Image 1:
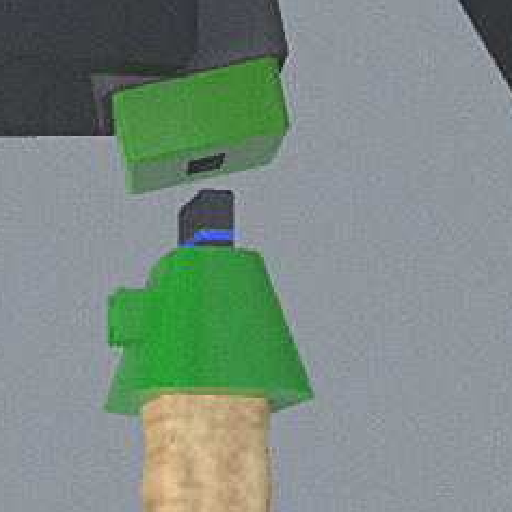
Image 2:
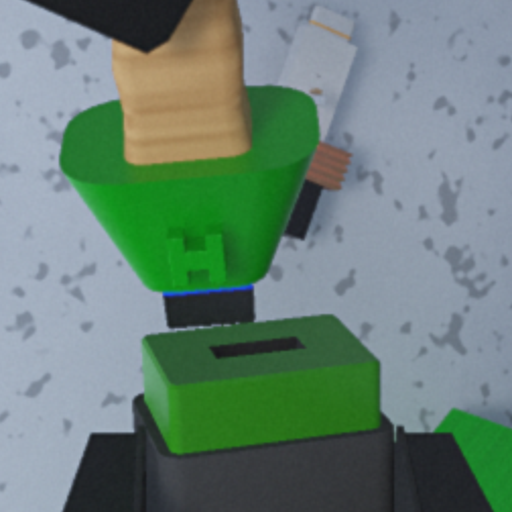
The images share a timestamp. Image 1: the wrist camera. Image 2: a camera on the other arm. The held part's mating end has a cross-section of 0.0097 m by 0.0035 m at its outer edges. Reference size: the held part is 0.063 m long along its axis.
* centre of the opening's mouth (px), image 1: (205, 164)
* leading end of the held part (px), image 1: (205, 200)
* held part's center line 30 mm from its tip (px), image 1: (205, 473)
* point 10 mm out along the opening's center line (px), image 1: (224, 251)
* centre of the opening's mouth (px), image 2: (256, 347)
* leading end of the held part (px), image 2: (211, 317)
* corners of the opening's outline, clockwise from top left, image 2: (208, 346), (296, 336), (306, 348), (216, 358)
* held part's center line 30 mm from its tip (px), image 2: (180, 62)
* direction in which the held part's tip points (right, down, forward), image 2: [0.11, 0.81, 0.57]
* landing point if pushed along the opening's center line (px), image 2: (213, 356)
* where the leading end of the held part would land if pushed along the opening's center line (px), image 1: (196, 159)

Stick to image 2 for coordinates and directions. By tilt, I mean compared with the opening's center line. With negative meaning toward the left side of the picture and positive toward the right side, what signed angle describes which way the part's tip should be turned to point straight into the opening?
-4°

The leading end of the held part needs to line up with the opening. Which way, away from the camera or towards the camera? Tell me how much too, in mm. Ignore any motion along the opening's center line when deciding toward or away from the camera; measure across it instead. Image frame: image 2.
away, 2.4 mm

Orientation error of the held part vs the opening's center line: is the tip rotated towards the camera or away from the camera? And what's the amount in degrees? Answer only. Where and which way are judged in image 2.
away, 14 degrees

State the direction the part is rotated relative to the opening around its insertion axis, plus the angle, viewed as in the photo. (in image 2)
clockwise, 14°

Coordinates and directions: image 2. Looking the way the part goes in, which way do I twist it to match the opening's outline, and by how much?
Counterclockwise, 14°

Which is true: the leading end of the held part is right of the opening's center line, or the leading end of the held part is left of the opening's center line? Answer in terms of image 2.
left

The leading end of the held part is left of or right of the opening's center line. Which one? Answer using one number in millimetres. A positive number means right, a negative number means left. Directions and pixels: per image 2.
-4.9

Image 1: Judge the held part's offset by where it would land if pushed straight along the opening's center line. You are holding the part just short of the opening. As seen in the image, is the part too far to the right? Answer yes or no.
No

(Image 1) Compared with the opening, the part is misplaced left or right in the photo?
Left
